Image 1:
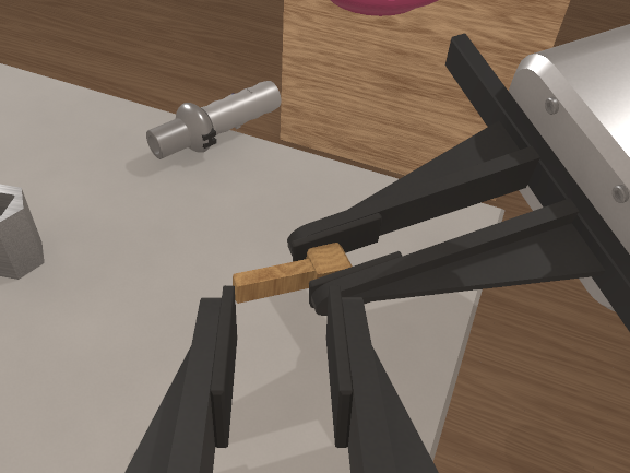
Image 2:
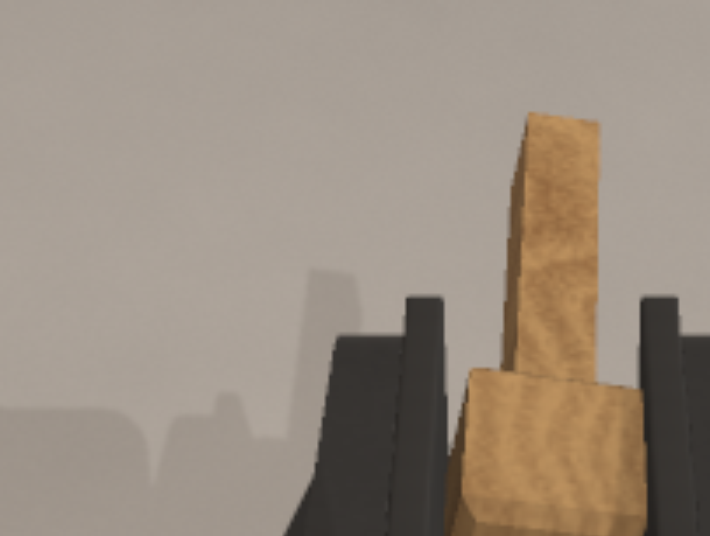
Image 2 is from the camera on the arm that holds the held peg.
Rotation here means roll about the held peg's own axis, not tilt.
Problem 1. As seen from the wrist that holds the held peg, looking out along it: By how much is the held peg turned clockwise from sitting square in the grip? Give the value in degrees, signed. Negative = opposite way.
10
